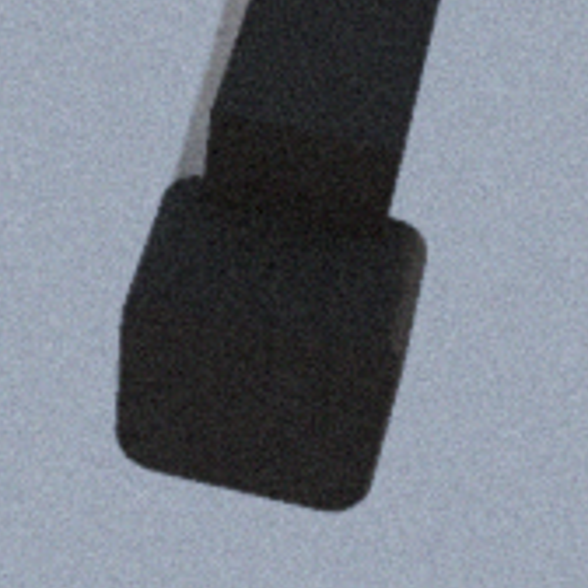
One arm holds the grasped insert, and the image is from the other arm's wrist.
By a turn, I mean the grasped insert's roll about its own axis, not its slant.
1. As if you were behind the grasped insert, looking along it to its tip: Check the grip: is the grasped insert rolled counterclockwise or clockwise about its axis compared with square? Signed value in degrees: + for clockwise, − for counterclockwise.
+17
